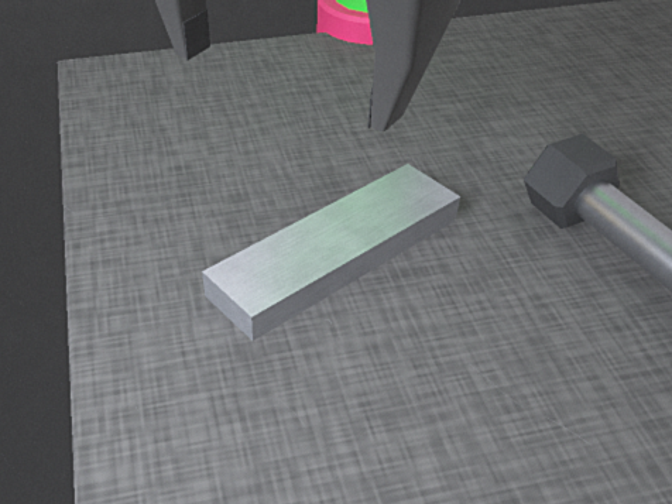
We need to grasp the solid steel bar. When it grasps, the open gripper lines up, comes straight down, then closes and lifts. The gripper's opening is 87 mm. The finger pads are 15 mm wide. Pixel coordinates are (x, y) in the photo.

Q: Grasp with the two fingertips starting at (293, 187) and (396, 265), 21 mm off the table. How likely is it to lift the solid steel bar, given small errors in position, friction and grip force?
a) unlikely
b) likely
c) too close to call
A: a
